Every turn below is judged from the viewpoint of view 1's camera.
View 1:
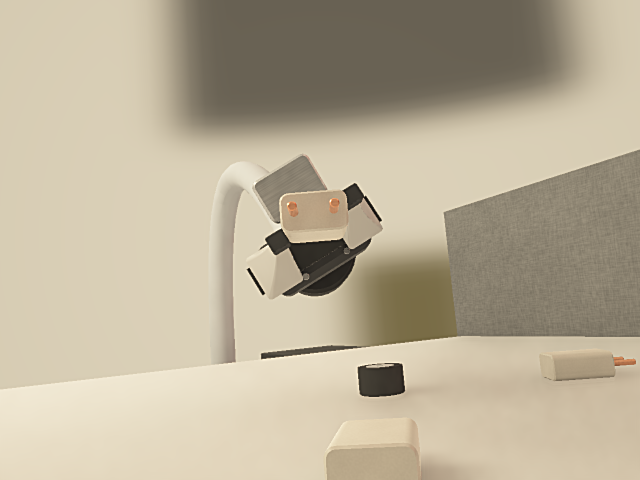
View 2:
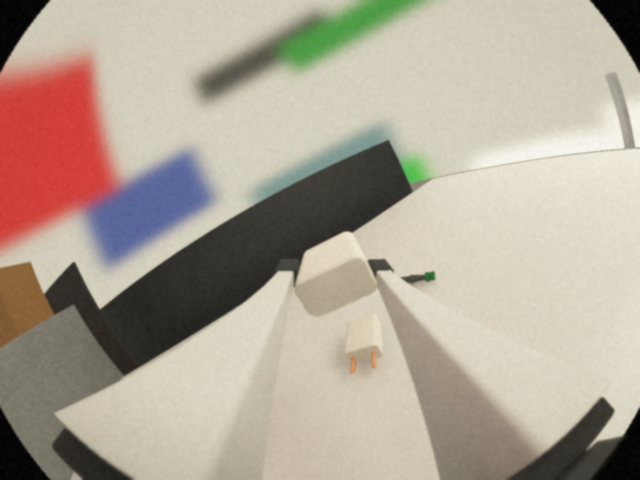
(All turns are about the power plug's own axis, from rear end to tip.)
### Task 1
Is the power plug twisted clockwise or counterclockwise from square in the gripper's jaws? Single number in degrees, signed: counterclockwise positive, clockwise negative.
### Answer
-28
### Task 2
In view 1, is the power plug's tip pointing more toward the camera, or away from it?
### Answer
Toward
